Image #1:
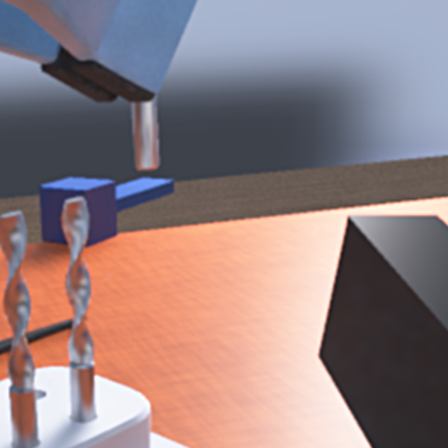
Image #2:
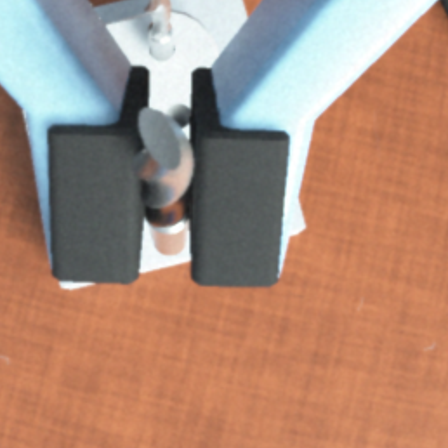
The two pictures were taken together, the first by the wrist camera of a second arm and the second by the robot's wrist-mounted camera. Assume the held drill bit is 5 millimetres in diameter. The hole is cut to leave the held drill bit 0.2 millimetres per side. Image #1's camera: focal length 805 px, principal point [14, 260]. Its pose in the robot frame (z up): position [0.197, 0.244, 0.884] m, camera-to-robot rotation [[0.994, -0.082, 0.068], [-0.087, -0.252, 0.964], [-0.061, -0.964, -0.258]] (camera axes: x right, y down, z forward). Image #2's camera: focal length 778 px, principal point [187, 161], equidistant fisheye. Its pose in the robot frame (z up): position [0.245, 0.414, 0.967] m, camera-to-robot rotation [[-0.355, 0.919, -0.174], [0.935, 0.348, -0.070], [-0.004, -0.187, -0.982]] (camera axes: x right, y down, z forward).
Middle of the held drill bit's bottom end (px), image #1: [147, 168]
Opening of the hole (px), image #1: [33, 394]
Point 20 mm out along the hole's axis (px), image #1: [28, 303]
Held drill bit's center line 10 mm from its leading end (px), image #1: [144, 119]
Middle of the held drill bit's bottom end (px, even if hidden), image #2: [169, 239]
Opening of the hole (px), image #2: [178, 116]
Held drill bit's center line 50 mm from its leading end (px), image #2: [161, 160]
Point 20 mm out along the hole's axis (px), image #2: [177, 88]
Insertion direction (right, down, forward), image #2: [0.00, 0.19, 0.98]
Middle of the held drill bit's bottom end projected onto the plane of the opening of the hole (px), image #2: [175, 258]
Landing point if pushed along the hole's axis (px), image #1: [151, 364]
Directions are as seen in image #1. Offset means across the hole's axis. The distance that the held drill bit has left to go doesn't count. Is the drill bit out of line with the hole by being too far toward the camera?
No
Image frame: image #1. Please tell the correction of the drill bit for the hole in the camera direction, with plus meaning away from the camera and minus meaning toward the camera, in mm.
-14 mm
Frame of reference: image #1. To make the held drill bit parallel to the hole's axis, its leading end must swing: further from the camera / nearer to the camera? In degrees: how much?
Nearer, 0.3°
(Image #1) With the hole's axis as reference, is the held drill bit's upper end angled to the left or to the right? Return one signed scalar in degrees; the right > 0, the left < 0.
-2.1
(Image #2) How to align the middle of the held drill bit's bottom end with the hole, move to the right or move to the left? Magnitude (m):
Right, 0.001 m
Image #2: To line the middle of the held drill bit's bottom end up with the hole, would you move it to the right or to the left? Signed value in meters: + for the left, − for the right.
-0.001
